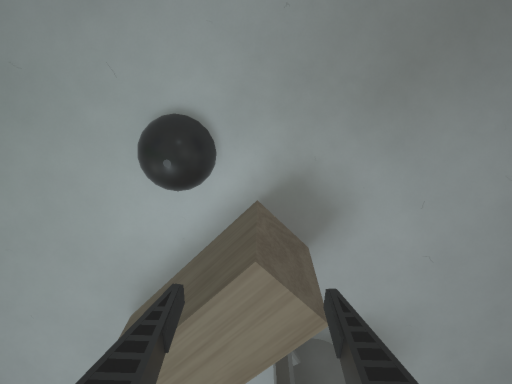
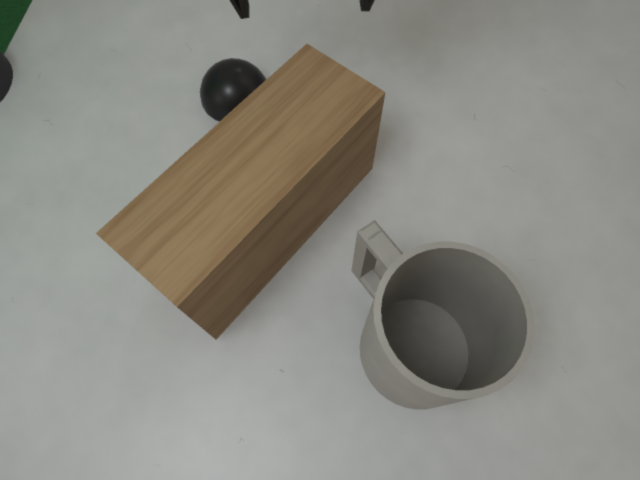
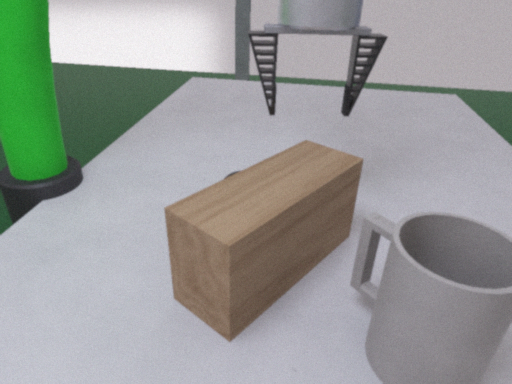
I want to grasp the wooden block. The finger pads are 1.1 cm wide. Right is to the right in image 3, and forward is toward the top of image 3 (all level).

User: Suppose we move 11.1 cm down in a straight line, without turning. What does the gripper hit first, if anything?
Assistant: The wooden block
